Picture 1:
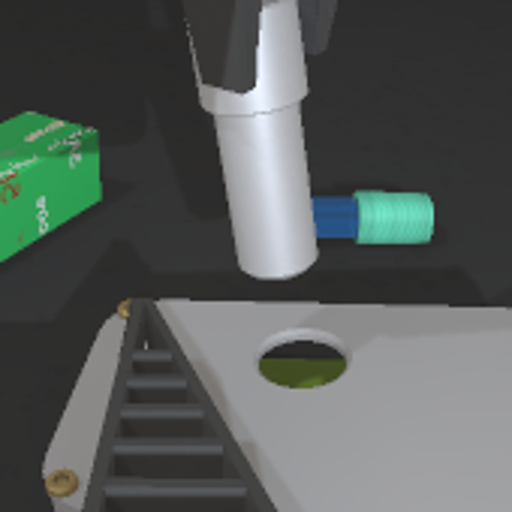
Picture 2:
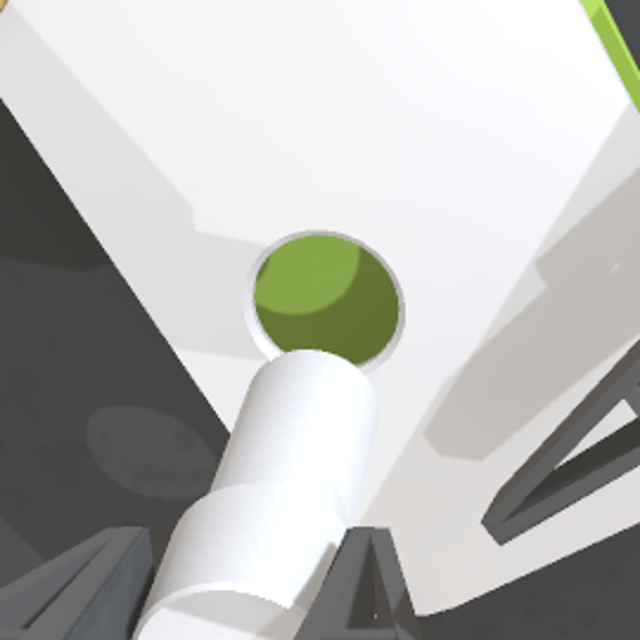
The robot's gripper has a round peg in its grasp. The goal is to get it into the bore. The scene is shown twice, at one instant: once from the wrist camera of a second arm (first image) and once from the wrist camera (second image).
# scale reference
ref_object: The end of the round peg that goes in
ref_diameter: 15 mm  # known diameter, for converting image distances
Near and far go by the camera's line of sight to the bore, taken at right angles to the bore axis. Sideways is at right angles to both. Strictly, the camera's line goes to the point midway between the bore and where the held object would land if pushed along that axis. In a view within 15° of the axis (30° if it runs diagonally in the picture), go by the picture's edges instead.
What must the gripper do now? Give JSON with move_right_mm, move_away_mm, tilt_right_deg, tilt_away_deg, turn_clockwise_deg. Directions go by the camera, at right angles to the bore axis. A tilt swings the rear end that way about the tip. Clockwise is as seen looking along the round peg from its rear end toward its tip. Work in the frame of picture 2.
{"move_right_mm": -3.5, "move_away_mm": -2.0, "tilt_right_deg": -3, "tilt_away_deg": -5, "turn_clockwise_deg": 0}
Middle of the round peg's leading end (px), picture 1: (279,265)
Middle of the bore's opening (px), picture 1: (302,357)
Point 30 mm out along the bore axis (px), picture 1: (299,227)
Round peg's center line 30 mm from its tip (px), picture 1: (257,116)
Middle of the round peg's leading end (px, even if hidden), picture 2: (315,401)
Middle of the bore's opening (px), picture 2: (324,308)
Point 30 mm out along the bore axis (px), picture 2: (280,401)
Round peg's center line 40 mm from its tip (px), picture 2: (255,599)
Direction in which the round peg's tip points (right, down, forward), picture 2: [-0.02, -0.54, 0.84]
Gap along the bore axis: 22.1 mm
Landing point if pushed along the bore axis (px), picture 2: (344,332)
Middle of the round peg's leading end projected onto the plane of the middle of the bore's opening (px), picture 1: (282,358)

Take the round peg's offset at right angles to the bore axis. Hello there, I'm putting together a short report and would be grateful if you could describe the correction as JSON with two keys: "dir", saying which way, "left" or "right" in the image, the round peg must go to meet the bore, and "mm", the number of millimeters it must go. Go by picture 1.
{"dir": "right", "mm": 4.0}
